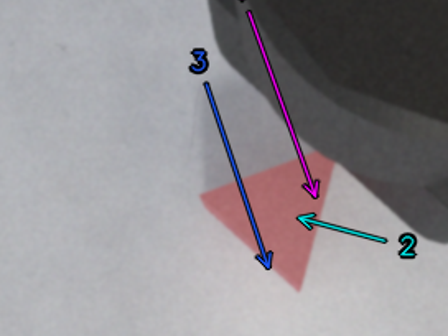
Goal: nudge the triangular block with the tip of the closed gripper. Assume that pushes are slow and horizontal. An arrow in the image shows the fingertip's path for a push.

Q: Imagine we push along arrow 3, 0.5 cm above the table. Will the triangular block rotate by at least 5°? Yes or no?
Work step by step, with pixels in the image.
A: The push goes from [206, 83] to [268, 267].
In the image, it goes mostly down.
The center of mass is at [279, 214].
The push's line passes left of the center of mass.
Pushing down, left of the center of mass, turns it counterclockwise.
Answer: Yes
